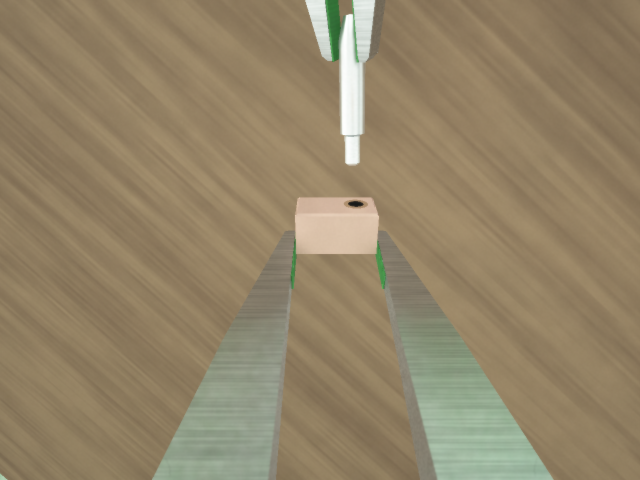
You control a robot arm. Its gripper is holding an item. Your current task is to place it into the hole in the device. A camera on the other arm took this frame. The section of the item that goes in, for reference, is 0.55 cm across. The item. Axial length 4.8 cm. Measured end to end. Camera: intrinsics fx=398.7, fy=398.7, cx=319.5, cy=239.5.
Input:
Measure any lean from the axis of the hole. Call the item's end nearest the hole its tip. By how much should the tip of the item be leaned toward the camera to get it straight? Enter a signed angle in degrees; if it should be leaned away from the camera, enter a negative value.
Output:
-5°
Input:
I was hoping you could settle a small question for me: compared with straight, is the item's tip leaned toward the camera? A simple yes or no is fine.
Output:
Yes
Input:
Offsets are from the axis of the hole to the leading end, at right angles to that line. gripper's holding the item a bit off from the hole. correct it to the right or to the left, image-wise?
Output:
to the right
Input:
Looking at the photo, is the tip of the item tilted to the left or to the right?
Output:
To the right.
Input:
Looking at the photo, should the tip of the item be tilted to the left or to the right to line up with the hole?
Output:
To the left.
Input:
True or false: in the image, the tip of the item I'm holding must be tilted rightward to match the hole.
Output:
False
